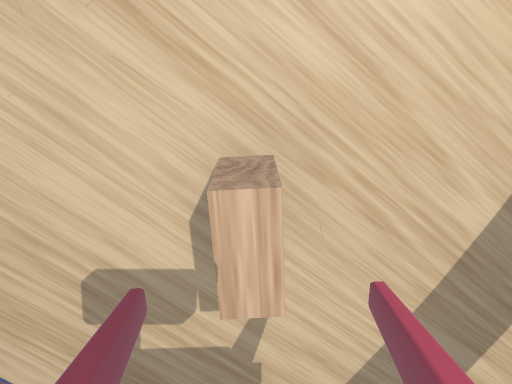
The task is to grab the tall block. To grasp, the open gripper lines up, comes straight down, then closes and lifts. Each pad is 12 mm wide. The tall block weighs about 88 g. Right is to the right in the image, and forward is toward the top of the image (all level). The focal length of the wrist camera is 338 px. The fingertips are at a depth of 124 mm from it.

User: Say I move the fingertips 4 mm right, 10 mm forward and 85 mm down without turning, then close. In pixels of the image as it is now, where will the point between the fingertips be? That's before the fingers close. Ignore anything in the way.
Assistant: [262, 192]

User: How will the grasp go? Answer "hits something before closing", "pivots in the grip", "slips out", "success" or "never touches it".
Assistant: success
